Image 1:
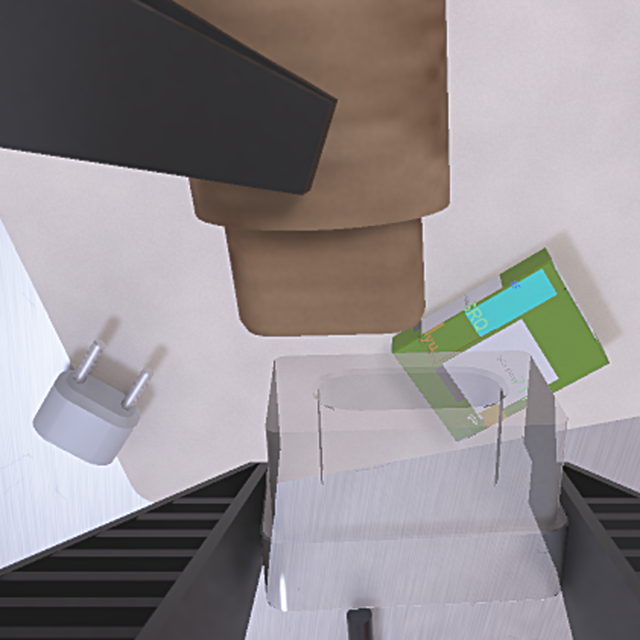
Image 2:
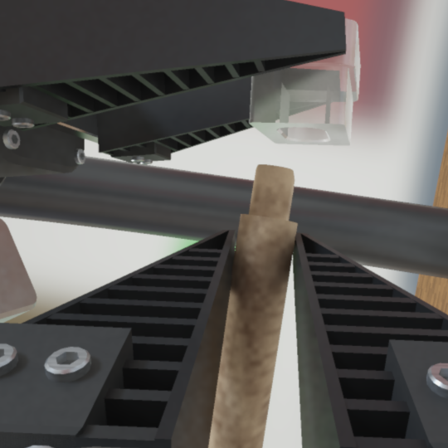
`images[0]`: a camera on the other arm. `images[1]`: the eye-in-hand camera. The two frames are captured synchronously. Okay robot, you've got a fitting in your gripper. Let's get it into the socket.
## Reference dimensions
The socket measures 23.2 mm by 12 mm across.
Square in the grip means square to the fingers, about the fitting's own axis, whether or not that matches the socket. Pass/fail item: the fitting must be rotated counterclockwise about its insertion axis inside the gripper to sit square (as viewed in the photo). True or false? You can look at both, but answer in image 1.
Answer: False
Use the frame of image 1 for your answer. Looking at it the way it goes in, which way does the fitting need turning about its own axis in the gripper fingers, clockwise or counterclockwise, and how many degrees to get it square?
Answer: 5.0° clockwise
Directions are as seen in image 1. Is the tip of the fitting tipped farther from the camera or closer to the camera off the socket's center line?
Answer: Farther
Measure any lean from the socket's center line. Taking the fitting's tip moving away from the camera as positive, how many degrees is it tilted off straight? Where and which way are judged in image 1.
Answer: 5.1°
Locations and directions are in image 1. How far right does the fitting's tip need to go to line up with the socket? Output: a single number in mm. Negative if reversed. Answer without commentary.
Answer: 9.0
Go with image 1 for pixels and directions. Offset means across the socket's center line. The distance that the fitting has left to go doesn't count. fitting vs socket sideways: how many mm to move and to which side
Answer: 9.0 mm, right
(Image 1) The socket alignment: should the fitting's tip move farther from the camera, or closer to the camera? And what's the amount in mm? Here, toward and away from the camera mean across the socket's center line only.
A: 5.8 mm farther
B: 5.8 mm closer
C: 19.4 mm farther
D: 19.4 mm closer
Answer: A
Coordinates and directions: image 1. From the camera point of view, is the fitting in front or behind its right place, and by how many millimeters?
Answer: In front, 5.8 mm
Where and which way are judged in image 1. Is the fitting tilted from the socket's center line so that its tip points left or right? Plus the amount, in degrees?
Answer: Right, 3.5 degrees
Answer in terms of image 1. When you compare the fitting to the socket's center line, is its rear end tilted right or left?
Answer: Left
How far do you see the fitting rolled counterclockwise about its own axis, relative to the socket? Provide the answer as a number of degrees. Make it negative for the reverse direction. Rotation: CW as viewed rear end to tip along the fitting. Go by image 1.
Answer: -7.3
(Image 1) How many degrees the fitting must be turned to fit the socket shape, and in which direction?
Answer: 7.3° counterclockwise
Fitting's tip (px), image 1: [333, 318]
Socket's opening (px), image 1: [410, 387]
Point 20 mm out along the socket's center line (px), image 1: [412, 225]
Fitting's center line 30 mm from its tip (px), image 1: [303, 22]
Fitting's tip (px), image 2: [276, 171]
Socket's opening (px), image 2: [304, 135]
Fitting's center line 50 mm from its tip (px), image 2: [246, 362]
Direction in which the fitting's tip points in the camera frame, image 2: [0.16, -0.99, 0.02]
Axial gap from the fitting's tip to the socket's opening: 11.0 mm
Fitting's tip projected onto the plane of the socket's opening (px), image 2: [279, 128]
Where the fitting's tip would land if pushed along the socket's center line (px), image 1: [336, 407]
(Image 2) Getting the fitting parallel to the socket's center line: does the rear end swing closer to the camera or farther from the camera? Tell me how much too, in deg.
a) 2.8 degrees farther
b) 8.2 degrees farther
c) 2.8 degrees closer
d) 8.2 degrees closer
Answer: a
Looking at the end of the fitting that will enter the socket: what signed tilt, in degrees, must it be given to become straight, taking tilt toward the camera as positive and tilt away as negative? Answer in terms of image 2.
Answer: 2.8°
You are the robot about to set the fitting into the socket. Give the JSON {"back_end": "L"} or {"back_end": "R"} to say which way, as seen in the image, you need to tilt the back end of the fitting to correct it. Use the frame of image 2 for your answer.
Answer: {"back_end": "R"}
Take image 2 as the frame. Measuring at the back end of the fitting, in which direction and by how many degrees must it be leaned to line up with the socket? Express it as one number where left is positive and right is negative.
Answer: -5.4°
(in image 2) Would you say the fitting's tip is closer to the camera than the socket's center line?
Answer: Yes
